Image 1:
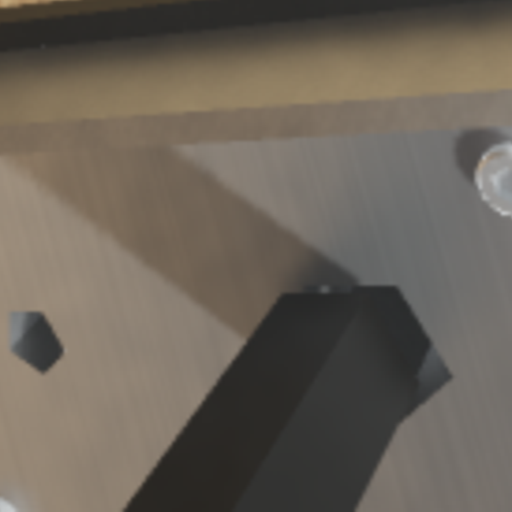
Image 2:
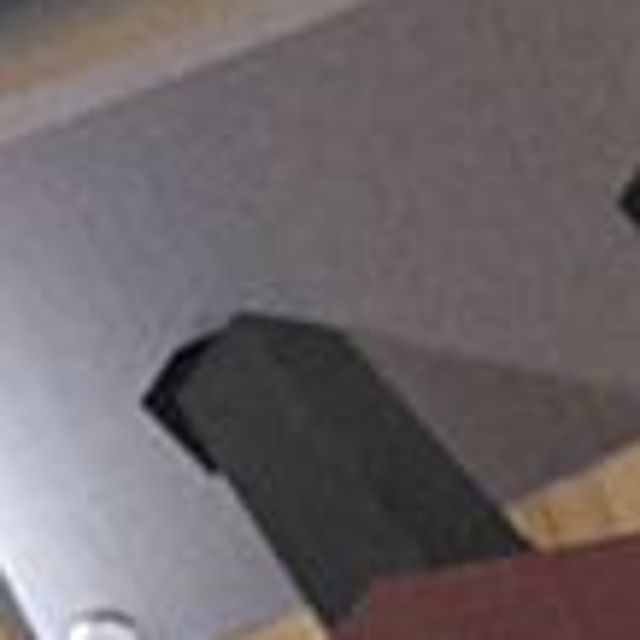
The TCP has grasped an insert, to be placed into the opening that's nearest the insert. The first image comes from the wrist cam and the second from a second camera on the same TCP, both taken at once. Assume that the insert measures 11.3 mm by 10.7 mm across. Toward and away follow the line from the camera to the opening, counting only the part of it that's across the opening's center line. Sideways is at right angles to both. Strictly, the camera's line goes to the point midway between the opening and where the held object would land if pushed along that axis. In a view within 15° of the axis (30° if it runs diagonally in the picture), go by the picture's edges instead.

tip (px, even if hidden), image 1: (343, 351)
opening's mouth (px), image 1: (369, 349)
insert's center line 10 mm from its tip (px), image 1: (298, 426)
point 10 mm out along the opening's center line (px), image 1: (326, 431)
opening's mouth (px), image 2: (236, 391)
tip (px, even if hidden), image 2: (265, 382)
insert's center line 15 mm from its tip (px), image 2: (345, 490)
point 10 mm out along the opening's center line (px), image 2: (282, 456)
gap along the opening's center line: 0 mm
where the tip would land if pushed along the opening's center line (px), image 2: (263, 380)
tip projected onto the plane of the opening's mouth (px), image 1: (345, 348)

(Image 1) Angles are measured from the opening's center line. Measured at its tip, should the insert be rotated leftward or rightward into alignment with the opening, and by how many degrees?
Leftward, 2°

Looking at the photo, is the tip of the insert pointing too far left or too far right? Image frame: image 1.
It's pointing too far right.

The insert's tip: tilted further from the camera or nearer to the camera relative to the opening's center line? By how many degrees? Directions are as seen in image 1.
2° further

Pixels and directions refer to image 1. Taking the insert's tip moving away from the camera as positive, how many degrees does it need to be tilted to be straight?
-2°

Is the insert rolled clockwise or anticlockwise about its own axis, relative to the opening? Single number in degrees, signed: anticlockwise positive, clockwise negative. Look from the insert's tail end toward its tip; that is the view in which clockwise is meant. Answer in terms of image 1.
0

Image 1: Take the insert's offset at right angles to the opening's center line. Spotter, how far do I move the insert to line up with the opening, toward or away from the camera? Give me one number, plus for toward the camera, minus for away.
+1 mm
